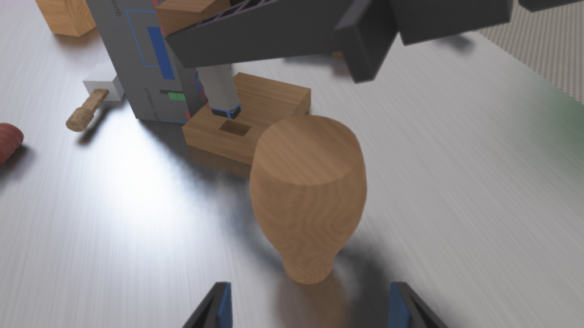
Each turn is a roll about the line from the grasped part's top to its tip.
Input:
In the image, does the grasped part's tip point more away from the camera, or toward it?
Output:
away
